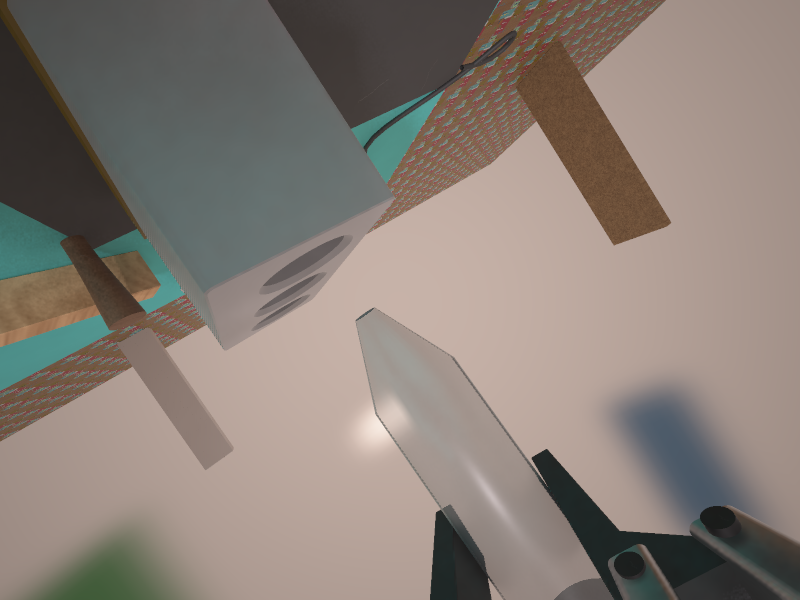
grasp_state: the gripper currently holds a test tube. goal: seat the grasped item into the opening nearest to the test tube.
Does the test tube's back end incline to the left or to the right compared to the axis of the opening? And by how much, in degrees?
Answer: Right, 1°
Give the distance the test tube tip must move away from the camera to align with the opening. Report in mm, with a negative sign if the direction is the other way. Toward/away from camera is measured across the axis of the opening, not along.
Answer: 11.4
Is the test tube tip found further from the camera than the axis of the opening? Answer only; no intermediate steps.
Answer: No
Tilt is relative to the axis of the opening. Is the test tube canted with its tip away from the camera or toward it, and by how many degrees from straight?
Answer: Tip away from the camera, 7°
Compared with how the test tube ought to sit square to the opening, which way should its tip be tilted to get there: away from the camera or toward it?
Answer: Toward it
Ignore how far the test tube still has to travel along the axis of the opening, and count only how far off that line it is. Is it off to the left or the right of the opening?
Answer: right
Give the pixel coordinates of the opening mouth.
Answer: (307, 265)
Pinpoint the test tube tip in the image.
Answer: (365, 314)
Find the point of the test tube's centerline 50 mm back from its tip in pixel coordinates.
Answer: (467, 459)
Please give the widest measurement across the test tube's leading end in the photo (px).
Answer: 24 px
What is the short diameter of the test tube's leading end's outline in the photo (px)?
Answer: 2 px
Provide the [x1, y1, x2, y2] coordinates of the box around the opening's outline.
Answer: [265, 238, 347, 291]
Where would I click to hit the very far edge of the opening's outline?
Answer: (313, 271)
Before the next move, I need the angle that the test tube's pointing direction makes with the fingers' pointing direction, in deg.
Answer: 88°
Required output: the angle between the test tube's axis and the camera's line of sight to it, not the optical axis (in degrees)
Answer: 84°
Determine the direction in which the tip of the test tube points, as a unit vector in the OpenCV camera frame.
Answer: [-0.58, -0.81, 0.08]
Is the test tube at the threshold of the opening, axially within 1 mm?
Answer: No
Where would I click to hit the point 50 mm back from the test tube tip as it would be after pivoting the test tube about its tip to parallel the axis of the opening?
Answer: (458, 454)
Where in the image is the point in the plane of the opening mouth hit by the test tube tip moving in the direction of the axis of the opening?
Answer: (321, 248)
